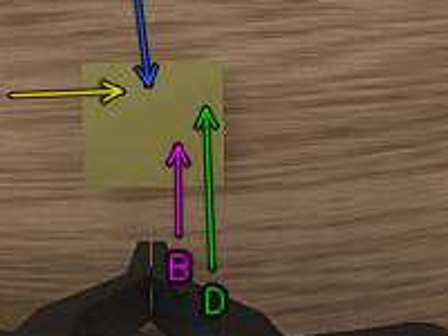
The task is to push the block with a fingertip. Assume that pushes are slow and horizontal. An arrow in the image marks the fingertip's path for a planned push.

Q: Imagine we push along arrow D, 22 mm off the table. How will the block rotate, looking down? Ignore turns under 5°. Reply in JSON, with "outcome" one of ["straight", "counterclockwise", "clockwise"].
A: {"outcome": "counterclockwise"}
